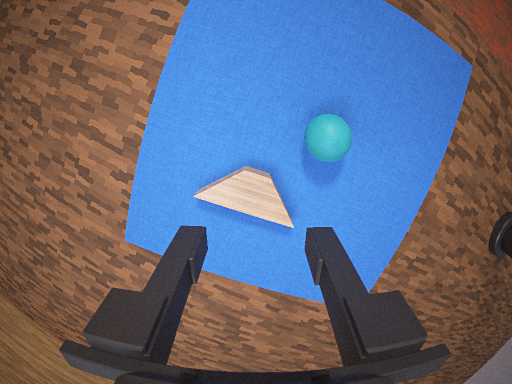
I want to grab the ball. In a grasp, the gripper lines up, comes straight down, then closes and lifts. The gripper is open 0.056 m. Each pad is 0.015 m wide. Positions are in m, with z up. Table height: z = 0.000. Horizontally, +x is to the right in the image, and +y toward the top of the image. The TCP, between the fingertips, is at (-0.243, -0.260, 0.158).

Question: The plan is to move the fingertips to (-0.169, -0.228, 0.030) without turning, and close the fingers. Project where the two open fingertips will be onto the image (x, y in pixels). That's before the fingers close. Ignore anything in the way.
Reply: (303, 147) and (354, 149)

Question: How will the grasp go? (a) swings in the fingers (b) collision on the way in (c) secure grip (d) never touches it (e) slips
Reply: c
